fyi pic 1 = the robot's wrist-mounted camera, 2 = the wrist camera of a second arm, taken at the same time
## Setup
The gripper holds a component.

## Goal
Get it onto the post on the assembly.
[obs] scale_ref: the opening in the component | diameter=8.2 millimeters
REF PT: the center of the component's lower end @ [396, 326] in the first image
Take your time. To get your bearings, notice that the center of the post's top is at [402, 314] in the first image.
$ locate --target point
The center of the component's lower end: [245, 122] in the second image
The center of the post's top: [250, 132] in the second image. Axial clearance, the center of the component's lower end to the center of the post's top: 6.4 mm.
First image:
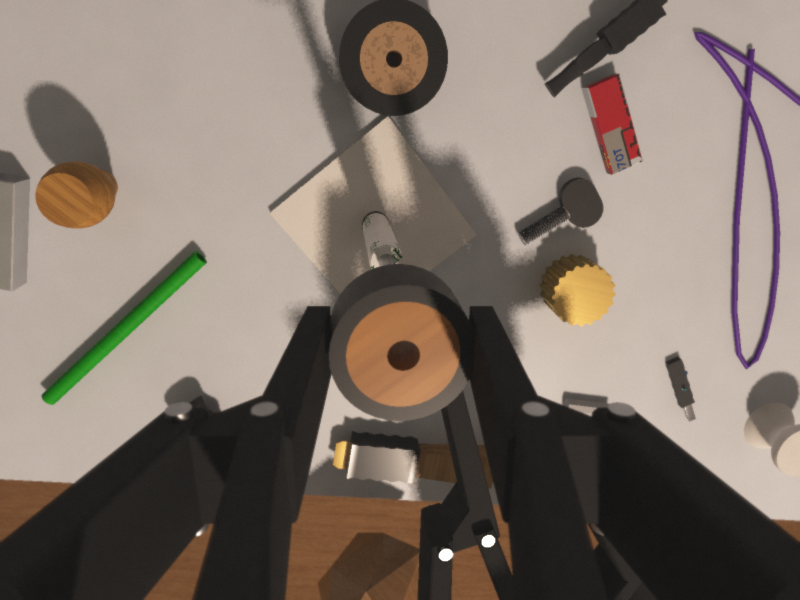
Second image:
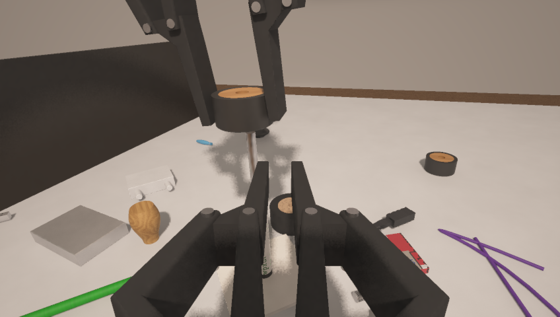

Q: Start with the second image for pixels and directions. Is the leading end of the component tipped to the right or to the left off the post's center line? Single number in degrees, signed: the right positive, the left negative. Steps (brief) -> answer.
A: Leading end at [245, 122]
10 mm back along its center line: [243, 107]
If it were straight, that would be at [243, 107]
The difference has a component of 0.0 px to the right
At about 1.64 px/mm, that's 0.0 / 1.64 = 0.0 mm
Its tail end leans asin(0.0 / 10) = 0° that way
=> 0

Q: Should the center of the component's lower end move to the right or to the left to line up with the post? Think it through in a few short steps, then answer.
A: Leading end at [245, 122], post at [250, 132]
Gap along the axis ≈ 6.4 mm
Pushed straight on, it lands at [246, 132]
Its miss has a component of 4.0 px to the left
Scale that way ≈ 1.57 px/mm
Offset = 4.0 / 1.57 = 2.5 mm
=> right

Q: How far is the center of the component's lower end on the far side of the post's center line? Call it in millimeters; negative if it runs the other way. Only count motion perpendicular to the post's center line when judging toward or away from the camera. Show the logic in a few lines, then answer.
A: The second image: leading end at [245, 122], post at [250, 132]
The first image: leading end at [396, 326], post at [402, 314]
Let g be the gap along the axis, d the offset away from the second image's camera, and s the offset to the right in the second image
s ≈ -2.5 mm
In the second image it looks 6.0 mm out along the axis: 0.94 g + 0.34 d = 6.0
In the first image it looks 2.7 mm out along the axis: 0.37 g - 0.92 d - 0.11 s = 2.7
Solving: g = 6.4 mm, d = -0.1 mm
=> -0.1
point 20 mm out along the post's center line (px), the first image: [410, 342]
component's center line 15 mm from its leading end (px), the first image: [401, 348]
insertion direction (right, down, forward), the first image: [-0.10, -0.33, 0.94]
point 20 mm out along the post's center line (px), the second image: [247, 101]
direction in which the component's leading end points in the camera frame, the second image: [0.05, 0.90, 0.43]
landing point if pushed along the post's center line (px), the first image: [394, 318]
